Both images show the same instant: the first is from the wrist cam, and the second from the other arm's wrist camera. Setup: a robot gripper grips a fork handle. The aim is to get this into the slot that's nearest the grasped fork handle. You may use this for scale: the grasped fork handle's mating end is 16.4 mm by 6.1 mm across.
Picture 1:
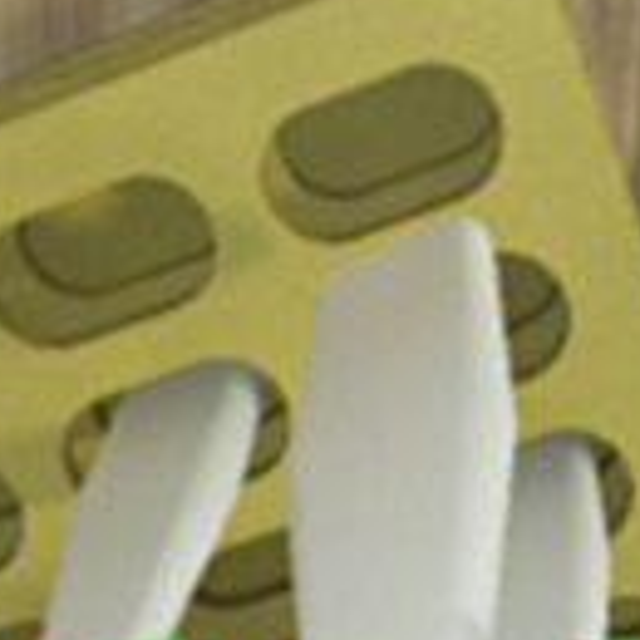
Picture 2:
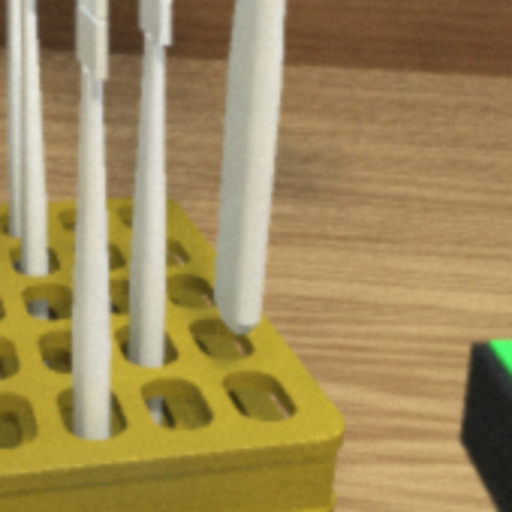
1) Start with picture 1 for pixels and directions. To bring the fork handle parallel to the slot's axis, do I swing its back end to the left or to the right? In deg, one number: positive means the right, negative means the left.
-1
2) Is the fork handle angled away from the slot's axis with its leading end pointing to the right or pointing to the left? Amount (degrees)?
1 degree left
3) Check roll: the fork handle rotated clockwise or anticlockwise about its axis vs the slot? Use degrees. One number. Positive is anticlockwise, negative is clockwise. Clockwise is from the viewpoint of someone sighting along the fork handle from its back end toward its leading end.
5
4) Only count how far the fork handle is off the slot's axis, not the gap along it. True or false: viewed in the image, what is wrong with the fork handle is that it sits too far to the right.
True
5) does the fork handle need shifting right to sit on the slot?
no
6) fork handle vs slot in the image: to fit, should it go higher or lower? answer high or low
high
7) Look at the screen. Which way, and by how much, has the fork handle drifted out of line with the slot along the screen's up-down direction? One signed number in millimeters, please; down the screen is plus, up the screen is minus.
+6.1 mm
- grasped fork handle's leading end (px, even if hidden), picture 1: (403, 266)
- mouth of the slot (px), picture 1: (381, 155)
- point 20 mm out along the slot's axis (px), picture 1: (373, 202)
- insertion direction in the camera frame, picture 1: [0.03, -0.41, 0.91]
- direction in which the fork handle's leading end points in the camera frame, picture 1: [0.01, -0.41, 0.91]
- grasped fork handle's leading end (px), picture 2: (235, 324)
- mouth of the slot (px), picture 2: (258, 395)
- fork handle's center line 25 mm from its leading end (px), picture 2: (243, 215)
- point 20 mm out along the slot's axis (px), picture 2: (265, 313)
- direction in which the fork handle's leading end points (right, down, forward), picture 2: [-0.04, 0.88, 0.48]
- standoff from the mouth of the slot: 18.0 mm
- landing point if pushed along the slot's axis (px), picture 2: (230, 398)
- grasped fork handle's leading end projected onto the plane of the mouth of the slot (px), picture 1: (407, 219)
